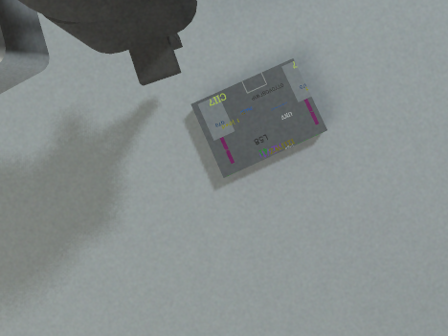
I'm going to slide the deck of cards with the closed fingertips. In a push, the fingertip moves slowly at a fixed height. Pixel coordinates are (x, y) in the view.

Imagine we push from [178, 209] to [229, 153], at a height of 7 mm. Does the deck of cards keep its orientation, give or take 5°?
Yes
